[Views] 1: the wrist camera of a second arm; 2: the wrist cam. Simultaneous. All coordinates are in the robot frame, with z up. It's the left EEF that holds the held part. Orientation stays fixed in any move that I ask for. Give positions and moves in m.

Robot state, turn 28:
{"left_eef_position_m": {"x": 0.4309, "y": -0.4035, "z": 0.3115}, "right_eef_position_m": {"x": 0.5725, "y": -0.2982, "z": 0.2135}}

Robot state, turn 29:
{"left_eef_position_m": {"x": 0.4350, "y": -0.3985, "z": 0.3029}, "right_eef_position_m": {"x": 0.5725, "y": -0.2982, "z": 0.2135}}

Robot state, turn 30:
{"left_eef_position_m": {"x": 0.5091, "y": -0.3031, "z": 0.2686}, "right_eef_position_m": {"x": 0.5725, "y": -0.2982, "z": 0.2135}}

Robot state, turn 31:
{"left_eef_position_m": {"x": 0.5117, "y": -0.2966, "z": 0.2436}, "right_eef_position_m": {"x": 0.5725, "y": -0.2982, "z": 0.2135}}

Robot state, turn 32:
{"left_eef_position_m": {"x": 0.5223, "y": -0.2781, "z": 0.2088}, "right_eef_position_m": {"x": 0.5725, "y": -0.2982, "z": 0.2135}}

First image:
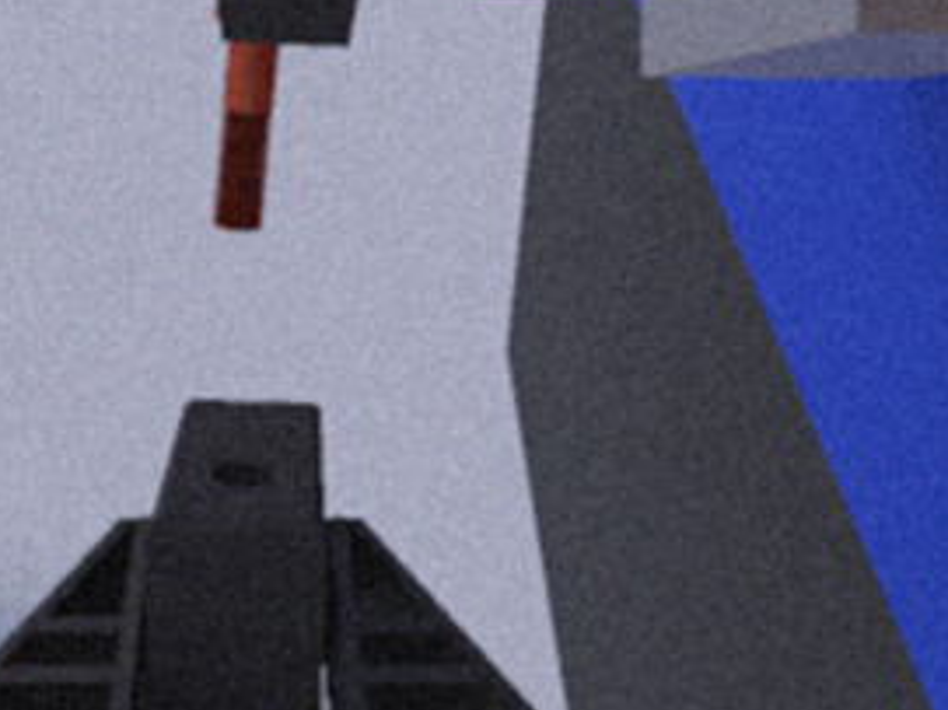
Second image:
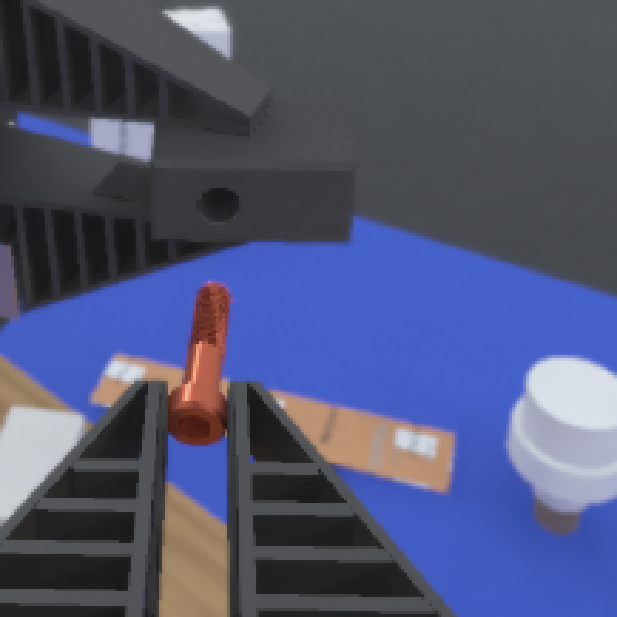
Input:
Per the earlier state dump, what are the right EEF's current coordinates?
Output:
{"x": 0.5725, "y": -0.2982, "z": 0.2135}

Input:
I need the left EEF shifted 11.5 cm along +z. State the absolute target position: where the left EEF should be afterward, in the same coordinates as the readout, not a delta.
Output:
{"x": 0.5223, "y": -0.2781, "z": 0.3238}
